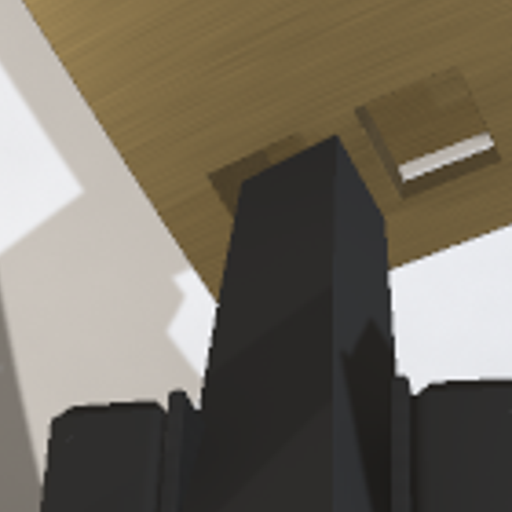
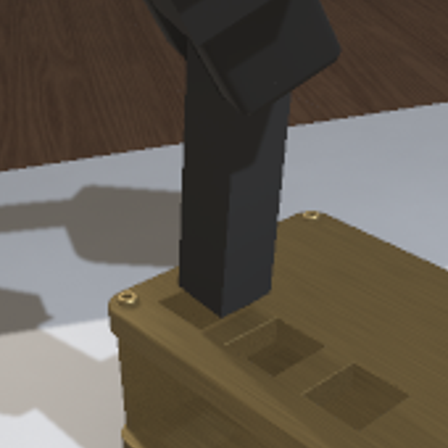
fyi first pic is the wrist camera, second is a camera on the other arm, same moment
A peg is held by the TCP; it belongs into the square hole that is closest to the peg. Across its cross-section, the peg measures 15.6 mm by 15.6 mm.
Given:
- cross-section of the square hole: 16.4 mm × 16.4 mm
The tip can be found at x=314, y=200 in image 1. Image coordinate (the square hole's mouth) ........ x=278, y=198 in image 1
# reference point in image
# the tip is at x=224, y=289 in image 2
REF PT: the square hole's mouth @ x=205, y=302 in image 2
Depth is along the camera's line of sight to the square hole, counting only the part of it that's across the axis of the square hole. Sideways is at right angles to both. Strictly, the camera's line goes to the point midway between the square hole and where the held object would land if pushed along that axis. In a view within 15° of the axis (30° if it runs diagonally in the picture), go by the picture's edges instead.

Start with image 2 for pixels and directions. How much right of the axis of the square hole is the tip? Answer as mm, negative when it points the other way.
+5
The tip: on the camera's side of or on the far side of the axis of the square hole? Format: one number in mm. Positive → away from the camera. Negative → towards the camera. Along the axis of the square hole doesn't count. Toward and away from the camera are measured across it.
-6
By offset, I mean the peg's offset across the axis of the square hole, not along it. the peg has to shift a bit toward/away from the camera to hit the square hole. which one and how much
away, 6 mm
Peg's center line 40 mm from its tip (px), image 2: x=234, y=142
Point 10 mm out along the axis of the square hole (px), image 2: x=203, y=267
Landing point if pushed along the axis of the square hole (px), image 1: x=320, y=179
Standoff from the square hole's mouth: 7 mm
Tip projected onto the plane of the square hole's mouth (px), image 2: x=225, y=314
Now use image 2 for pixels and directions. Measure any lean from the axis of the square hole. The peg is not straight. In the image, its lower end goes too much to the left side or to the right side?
left
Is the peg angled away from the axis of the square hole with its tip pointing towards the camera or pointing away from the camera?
Away
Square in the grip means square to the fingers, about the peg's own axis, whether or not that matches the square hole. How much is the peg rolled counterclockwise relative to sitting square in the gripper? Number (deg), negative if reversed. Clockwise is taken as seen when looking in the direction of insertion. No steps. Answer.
+20.9
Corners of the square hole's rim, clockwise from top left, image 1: x=206, y=175, x=300, y=133, x=349, y=221, x=258, y=259
